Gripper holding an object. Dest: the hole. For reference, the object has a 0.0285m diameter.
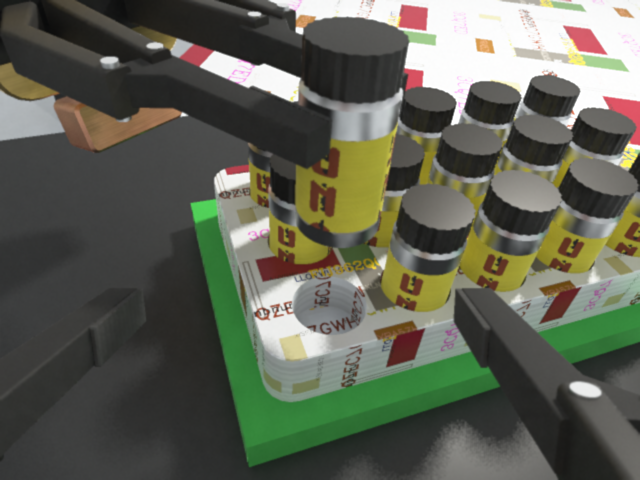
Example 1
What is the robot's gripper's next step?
It's lined up and straight, so push it straight in.
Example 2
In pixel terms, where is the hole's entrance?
(329, 304)
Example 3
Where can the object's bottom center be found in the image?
(336, 223)
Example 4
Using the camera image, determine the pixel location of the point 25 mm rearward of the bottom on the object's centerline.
(343, 161)
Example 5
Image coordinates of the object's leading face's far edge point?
(339, 201)
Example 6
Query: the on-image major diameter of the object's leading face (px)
71
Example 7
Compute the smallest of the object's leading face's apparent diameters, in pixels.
46
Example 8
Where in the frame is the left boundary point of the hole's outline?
(292, 300)
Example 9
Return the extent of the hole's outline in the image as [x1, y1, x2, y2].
[292, 276, 366, 334]
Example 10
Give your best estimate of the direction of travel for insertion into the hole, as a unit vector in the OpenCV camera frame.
[-0.07, 0.73, 0.68]
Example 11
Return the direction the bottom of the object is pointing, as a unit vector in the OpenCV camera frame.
[-0.07, 0.73, 0.68]
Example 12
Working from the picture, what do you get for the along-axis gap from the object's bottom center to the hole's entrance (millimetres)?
42
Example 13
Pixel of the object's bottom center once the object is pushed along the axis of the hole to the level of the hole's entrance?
(328, 303)
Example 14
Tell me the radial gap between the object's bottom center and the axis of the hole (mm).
1
